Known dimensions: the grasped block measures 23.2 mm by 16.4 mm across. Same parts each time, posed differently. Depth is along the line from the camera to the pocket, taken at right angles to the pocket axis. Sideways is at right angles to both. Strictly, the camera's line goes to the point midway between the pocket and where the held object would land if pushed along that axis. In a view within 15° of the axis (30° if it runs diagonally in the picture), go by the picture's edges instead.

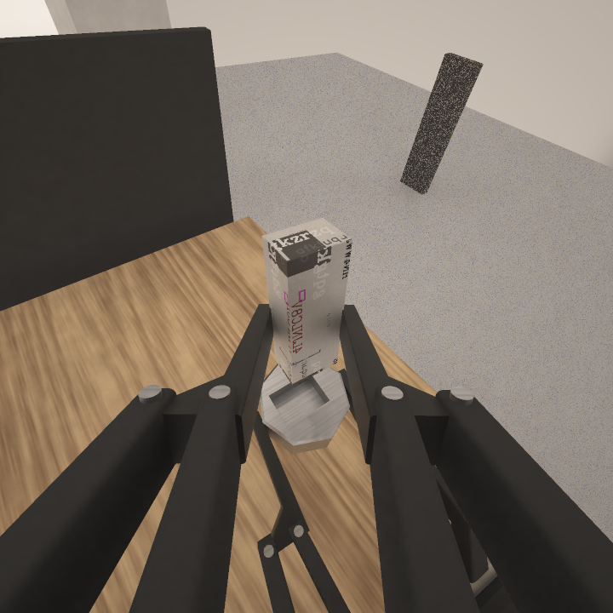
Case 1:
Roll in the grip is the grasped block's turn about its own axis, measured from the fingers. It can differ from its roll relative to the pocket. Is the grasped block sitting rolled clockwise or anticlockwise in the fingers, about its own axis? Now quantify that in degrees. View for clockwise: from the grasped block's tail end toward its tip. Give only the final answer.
32° anticlockwise

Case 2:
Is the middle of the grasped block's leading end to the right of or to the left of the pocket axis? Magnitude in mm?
1 mm right

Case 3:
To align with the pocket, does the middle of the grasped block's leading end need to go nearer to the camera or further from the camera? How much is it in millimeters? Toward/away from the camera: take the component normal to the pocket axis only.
3 mm nearer

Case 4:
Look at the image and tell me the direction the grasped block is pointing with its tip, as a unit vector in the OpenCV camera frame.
[0.00, 0.72, 0.69]

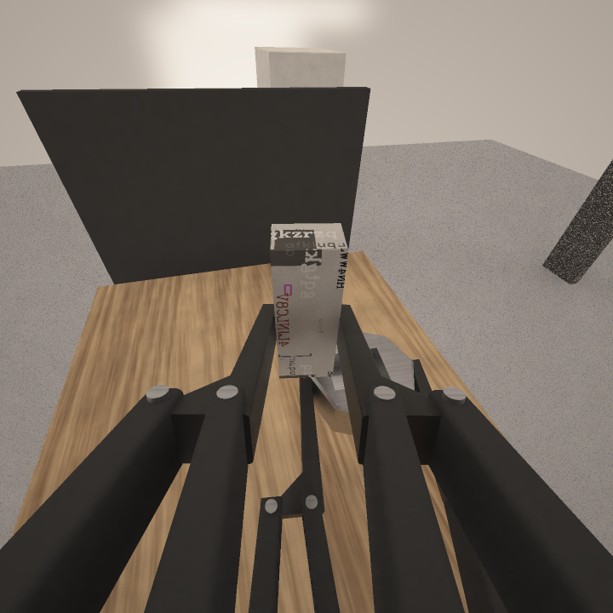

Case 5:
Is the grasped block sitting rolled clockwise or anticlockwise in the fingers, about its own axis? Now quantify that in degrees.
3° anticlockwise

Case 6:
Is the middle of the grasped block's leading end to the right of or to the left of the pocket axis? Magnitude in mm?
25 mm left

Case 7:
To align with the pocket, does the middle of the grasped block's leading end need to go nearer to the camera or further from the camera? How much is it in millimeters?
7 mm further

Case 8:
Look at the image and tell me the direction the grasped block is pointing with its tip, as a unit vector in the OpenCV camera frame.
[-0.02, 0.74, 0.67]

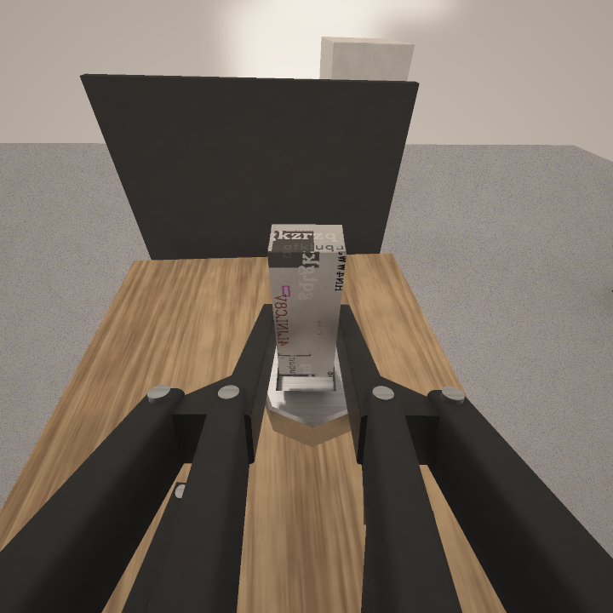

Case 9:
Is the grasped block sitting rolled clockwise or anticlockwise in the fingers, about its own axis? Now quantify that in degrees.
0°

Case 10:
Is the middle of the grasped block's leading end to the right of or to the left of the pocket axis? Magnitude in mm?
0 mm

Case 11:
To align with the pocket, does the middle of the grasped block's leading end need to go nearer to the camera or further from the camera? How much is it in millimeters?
0 mm

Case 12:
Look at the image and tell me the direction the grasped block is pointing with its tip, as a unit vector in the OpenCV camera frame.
[0.00, 0.72, 0.69]

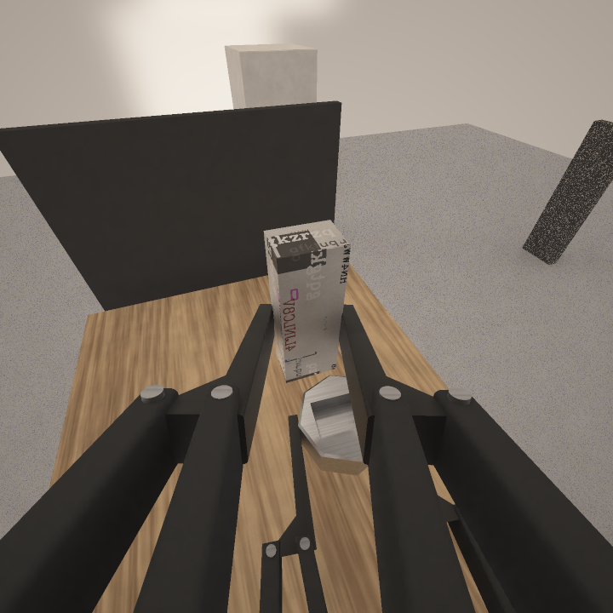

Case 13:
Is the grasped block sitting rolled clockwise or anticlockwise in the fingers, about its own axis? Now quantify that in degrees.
19° anticlockwise

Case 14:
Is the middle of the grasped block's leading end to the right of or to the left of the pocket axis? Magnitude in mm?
17 mm left

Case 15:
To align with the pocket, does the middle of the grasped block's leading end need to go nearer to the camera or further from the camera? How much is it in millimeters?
2 mm nearer

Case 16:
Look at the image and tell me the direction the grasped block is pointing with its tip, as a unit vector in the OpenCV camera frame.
[0.00, 0.72, 0.69]

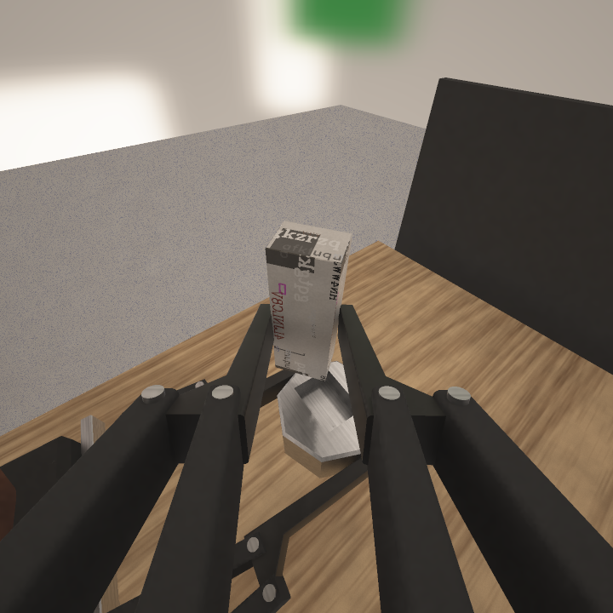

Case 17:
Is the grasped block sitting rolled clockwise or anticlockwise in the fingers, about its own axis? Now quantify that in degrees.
17° clockwise

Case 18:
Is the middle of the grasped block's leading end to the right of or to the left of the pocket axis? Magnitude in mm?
11 mm left

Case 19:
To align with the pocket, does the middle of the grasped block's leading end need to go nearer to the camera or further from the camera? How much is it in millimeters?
9 mm nearer

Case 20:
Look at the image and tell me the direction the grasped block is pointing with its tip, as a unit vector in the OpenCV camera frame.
[-0.03, 0.69, 0.72]

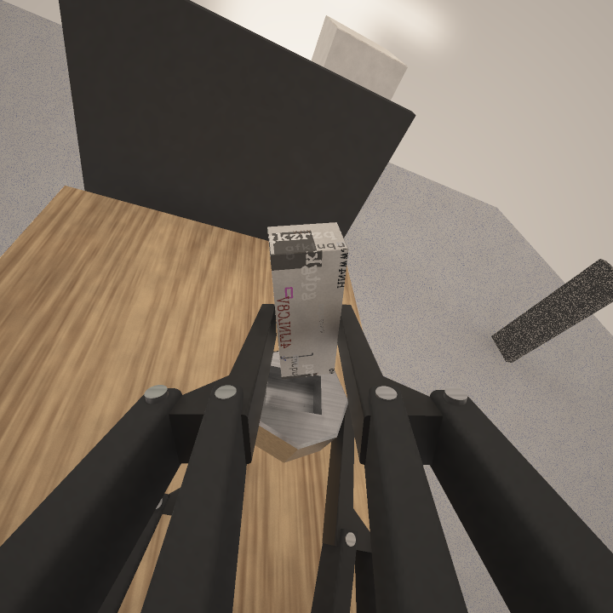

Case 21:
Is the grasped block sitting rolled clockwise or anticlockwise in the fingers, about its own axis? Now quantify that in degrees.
8° anticlockwise

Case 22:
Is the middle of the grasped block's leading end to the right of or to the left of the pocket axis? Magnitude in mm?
3 mm left

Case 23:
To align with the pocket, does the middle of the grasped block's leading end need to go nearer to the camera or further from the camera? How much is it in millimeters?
5 mm nearer

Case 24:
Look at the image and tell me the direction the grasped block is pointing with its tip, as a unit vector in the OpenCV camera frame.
[0.00, 0.72, 0.69]

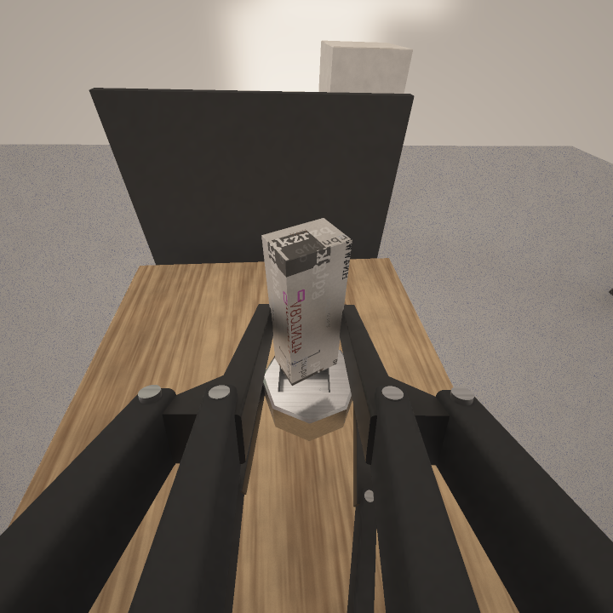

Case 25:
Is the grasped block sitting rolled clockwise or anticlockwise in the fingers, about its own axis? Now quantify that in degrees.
30° anticlockwise

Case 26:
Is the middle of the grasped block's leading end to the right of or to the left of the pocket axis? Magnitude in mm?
1 mm right

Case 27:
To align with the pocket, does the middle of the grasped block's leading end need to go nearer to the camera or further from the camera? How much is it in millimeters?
11 mm further

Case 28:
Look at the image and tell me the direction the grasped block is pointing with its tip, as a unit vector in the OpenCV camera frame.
[0.00, 0.72, 0.69]

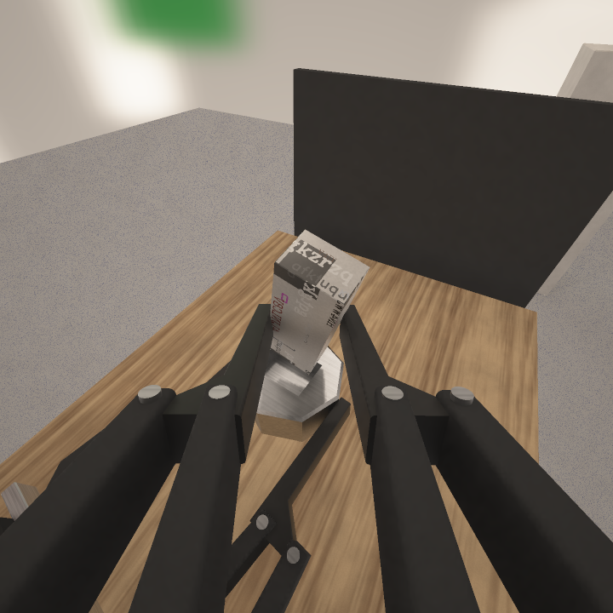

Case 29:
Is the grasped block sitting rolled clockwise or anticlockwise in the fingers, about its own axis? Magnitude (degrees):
32° clockwise

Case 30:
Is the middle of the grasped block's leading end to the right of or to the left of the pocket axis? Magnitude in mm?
5 mm right

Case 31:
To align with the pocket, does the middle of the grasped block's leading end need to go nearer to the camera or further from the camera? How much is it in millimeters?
2 mm nearer

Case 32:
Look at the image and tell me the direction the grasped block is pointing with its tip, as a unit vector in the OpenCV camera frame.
[-0.14, 0.49, 0.86]
